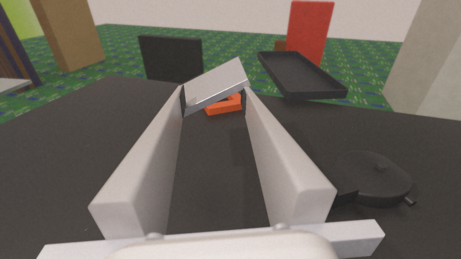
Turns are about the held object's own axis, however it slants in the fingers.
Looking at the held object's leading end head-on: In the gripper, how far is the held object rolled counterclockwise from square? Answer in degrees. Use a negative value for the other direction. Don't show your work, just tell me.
-26
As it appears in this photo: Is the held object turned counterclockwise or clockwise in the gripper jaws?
Counterclockwise
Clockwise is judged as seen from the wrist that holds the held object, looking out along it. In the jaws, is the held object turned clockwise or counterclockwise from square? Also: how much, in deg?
26° counterclockwise
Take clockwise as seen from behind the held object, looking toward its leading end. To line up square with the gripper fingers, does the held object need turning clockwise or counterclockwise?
Clockwise
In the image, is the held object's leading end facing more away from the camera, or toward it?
Away
